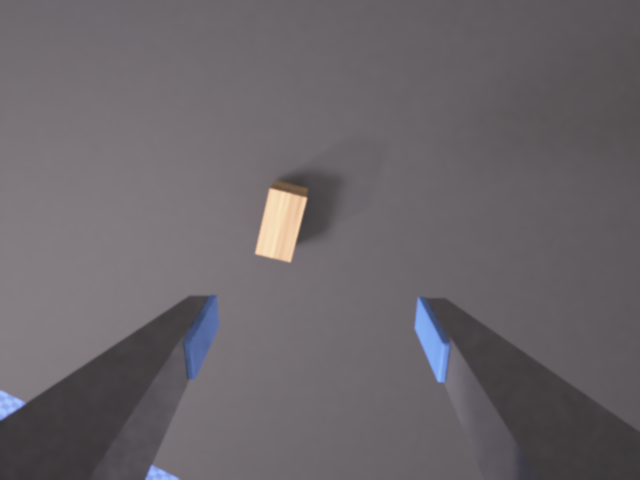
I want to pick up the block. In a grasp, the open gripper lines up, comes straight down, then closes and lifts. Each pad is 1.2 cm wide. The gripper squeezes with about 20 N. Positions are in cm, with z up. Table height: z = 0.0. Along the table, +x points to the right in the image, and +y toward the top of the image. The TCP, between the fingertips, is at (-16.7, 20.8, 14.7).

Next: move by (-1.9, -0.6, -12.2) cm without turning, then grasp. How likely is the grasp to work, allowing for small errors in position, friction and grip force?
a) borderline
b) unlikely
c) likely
c

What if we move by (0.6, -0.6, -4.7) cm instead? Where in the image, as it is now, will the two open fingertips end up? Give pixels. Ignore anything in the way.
(257, 271) and (403, 272)

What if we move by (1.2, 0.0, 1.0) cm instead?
(250, 326) and (463, 328)

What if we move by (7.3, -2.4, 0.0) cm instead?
(433, 372) and (620, 374)

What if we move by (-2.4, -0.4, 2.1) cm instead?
(115, 359) and (345, 361)

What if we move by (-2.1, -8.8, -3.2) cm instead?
(206, 443) and (342, 444)

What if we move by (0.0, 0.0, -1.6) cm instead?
(229, 289) and (406, 290)

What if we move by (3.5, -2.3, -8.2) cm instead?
(322, 275) and (442, 276)

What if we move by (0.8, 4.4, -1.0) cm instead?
(239, 172) and (444, 174)
